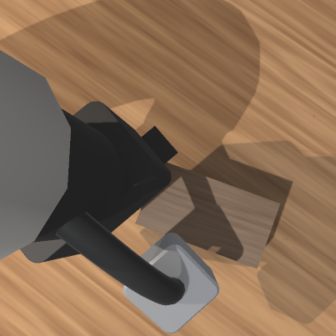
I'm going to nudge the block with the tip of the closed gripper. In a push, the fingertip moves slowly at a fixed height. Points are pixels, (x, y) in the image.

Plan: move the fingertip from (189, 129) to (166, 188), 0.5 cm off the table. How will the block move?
It slides, and turns counterclockwise by about 30° (seen from above).
